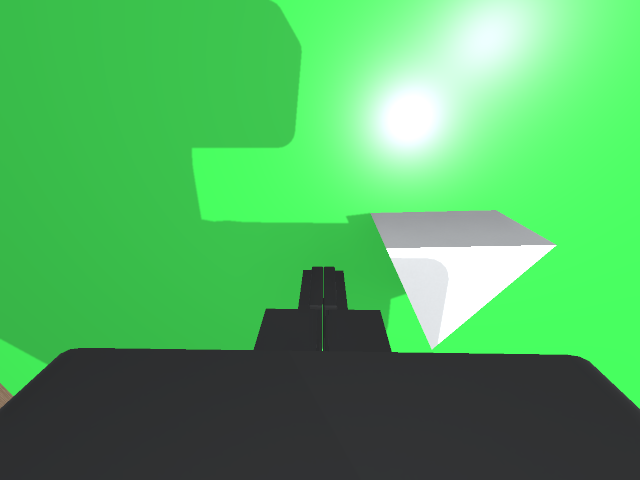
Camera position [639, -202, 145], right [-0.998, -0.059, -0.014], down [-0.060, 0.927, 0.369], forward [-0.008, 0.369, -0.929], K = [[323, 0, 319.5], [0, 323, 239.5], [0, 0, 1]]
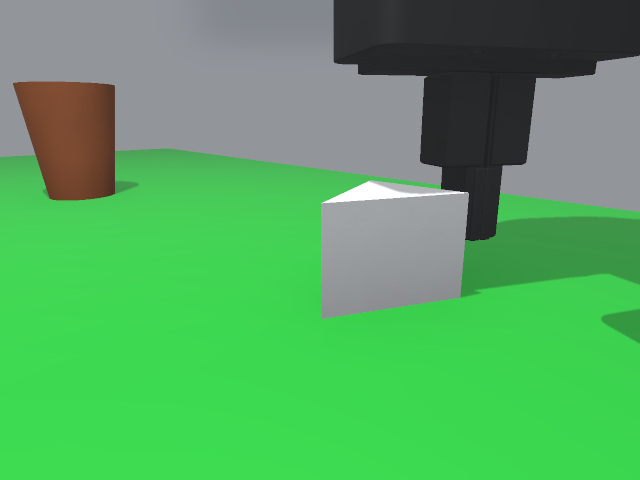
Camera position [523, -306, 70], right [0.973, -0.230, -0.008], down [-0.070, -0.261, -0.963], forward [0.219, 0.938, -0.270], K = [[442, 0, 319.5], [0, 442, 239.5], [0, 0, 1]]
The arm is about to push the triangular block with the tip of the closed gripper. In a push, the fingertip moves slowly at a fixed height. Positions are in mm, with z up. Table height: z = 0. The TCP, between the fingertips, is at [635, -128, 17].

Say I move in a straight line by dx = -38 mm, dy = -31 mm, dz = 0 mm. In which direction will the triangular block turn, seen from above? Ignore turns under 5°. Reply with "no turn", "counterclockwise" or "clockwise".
clockwise

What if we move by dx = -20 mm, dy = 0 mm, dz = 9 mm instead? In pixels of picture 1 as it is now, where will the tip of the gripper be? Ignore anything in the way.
[369, 300]

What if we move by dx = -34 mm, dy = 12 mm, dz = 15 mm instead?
[400, 334]

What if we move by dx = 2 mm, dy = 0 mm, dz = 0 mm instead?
[319, 287]
